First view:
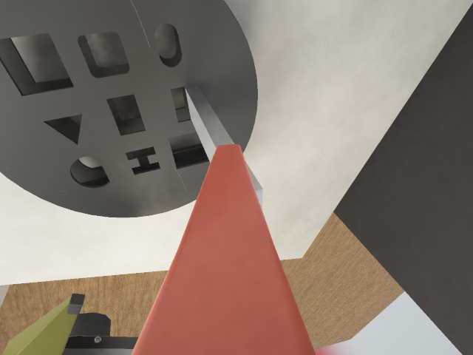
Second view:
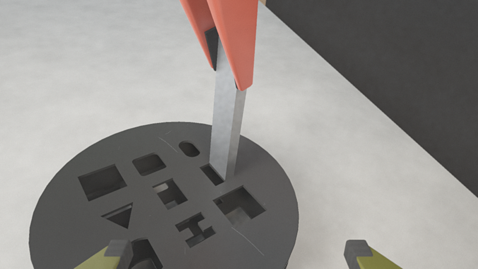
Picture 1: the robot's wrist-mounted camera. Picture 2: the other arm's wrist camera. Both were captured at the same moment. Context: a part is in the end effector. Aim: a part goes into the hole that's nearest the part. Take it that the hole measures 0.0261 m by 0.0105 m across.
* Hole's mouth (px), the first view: x=181, y=105
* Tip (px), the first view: x=194, y=102
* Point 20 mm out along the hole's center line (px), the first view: x=185, y=115
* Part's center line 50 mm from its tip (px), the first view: x=210, y=134
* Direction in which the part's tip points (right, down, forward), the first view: [-0.31, -0.61, 0.73]
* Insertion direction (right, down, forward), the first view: [-0.30, -0.59, 0.75]
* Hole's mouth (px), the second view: x=212, y=174
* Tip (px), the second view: x=221, y=169
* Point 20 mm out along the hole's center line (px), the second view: x=213, y=157
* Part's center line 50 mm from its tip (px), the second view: x=226, y=124
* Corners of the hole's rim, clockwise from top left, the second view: x=199, y=167, x=209, y=163, x=225, y=181, x=215, y=186
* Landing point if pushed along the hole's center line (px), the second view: x=221, y=169
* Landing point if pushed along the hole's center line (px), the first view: x=193, y=102
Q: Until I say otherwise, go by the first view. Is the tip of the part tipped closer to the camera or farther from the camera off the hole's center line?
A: Closer
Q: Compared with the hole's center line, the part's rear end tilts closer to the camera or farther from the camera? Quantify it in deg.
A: Farther, 2°
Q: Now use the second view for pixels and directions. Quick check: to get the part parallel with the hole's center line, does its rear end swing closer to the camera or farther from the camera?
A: Farther
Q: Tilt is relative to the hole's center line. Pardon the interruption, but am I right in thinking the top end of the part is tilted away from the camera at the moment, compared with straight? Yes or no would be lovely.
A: No
